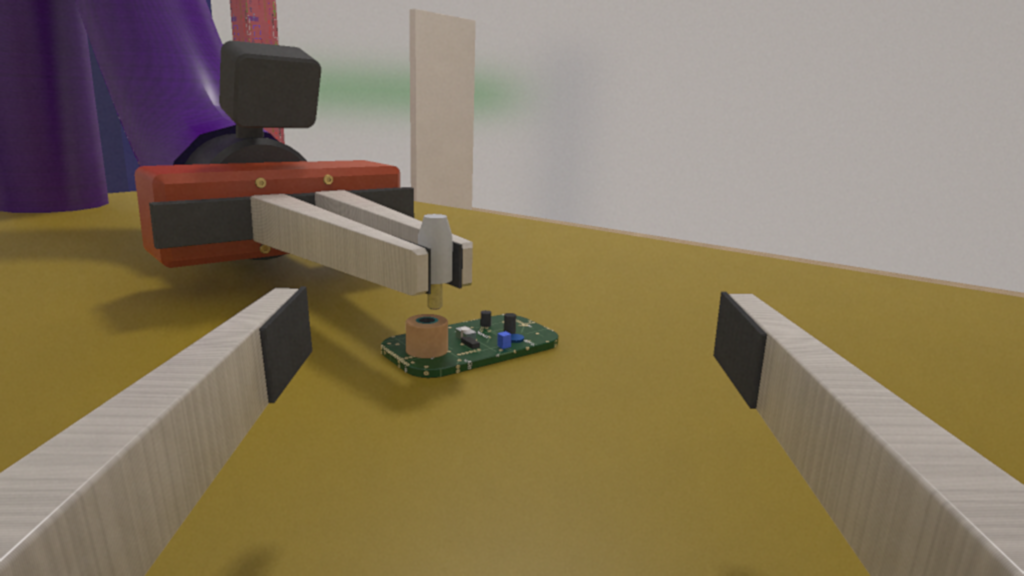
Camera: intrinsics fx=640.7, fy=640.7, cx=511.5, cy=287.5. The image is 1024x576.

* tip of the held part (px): x=434, y=308
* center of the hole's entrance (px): x=426, y=320
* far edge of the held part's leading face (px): x=434, y=306
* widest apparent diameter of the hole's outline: 17 px
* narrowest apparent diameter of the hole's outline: 5 px
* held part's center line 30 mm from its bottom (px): x=435, y=227
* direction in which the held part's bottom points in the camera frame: [-0.04, 0.96, 0.28]
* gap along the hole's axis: 0.7 cm
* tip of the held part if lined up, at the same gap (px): x=426, y=303
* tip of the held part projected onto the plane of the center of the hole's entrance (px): x=434, y=325

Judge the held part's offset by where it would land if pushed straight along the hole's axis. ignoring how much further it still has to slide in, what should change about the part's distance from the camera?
make it farther

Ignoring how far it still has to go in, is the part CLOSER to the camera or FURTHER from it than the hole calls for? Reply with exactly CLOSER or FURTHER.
CLOSER

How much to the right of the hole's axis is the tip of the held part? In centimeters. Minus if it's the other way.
0.3
